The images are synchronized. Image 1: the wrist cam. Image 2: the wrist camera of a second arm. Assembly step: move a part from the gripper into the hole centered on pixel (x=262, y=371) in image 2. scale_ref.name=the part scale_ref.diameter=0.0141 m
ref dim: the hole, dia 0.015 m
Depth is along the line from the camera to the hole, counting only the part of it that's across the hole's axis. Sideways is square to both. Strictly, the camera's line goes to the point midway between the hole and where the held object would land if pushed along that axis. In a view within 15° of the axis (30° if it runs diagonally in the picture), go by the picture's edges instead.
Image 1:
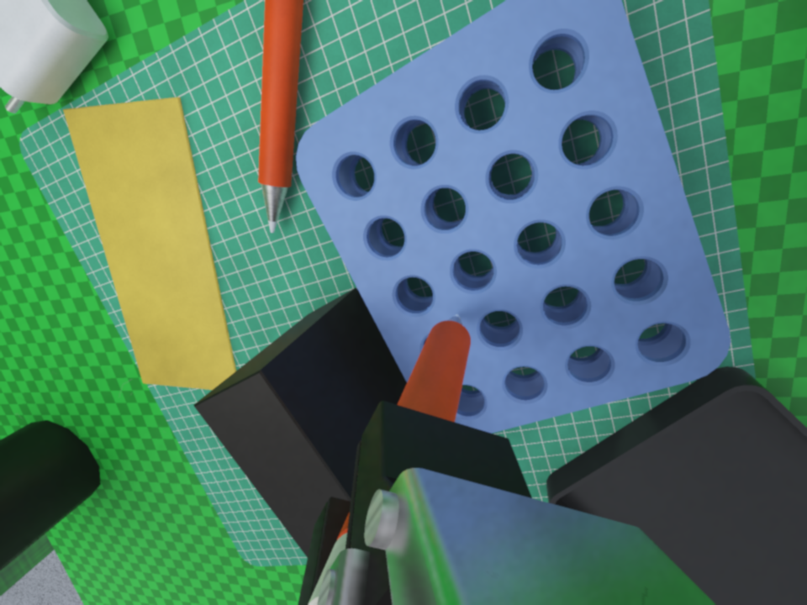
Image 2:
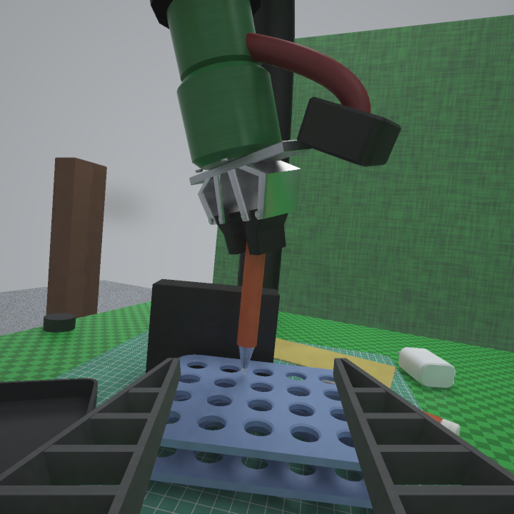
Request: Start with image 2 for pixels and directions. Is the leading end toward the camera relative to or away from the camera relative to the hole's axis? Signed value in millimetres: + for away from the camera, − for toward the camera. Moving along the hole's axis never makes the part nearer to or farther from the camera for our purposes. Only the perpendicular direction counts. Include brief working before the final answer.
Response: Image 2: leading end at (243, 375), hole at (262, 371)
Image 1: leading end at (457, 316), hole at (413, 296)
Let g be the gap along the axis, d the offset away from image 2's camera, and s the offset to the right in image 2
s ≈ -13.6 mm
In image 2 it looks -3.8 mm out along the axis: 0.93 g + 0.37 d + 0.01 s = -3.8
In image 1 it looks -3.1 mm out along the axis: 0.38 g + 0.8 d - 0.47 s = -3.1
Solving: g = 1.0 mm, d = -12.3 mm
=> -12.3

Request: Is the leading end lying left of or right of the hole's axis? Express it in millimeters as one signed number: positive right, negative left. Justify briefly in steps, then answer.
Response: Leading end at (243, 375), hole at (262, 371)
Gap along the axis ≈ 1.0 mm
Pushed straight in, it lands at (243, 376)
Its miss has a component of 18.6 px left
Scale that way ≈ 1.37 px/mm
Offset = 18.6 / 1.37 = 13.6 mm
=> -13.6

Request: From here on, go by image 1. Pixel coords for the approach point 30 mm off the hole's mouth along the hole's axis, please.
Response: (393, 325)

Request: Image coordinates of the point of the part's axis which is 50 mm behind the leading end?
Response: (435, 382)

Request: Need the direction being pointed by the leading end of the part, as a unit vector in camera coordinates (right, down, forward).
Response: [0.23, -0.33, 0.91]

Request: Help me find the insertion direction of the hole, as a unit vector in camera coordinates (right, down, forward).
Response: [0.23, -0.33, 0.91]

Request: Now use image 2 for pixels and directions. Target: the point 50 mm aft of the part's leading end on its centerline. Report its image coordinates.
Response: (250, 305)

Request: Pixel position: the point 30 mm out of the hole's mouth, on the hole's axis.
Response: (266, 332)

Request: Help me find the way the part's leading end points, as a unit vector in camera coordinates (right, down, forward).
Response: [-0.10, 0.99, 0.06]

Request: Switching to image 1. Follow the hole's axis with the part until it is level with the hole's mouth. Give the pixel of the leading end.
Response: (457, 315)

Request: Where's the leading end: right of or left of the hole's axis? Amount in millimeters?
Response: right, 18.4 mm

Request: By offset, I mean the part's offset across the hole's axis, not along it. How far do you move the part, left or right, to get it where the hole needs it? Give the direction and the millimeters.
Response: 18.4 mm left
